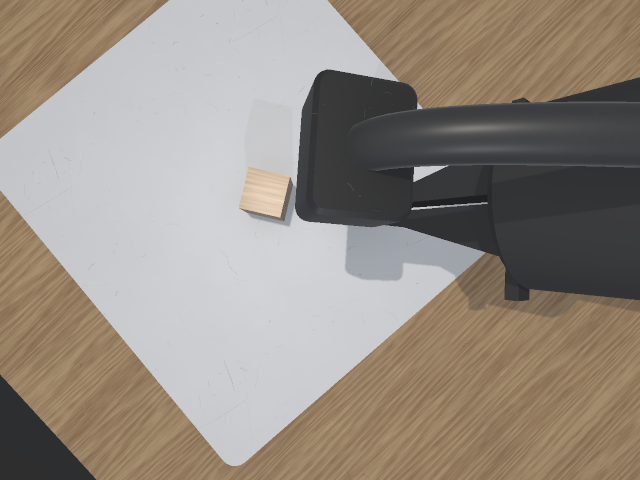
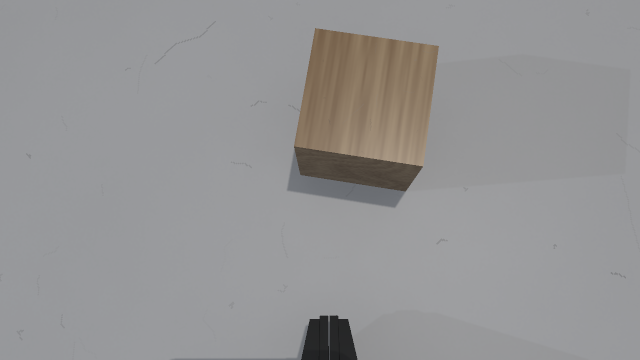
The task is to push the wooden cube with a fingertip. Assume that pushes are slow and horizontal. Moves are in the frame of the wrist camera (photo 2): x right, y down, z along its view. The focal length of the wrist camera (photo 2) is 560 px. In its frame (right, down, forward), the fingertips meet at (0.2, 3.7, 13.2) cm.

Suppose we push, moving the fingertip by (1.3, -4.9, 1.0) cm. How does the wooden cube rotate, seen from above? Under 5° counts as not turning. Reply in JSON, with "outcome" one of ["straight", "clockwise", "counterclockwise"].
{"outcome": "counterclockwise"}

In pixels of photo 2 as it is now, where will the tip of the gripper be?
(379, 134)

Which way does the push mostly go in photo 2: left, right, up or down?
up

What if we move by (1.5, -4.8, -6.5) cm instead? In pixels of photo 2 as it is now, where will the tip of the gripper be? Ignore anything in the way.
(464, 89)
